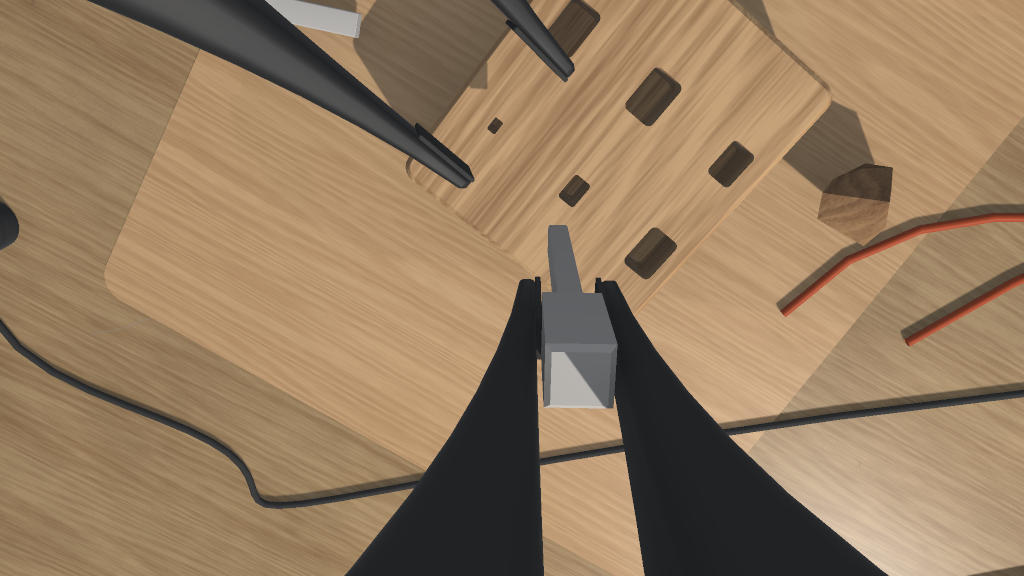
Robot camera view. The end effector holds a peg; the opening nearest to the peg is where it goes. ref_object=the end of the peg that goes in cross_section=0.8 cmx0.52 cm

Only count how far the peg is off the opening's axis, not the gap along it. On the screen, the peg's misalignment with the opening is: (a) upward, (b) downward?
(b) downward
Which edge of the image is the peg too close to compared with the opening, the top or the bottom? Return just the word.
bottom
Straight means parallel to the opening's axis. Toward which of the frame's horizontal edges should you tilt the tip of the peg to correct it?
Toward the bottom edge
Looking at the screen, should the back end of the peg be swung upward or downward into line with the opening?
upward
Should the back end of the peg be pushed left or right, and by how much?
Left, 2.2°
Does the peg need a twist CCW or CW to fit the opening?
It needs a 38.1° twist CW.
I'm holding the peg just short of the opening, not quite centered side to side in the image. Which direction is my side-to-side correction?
Rightward.
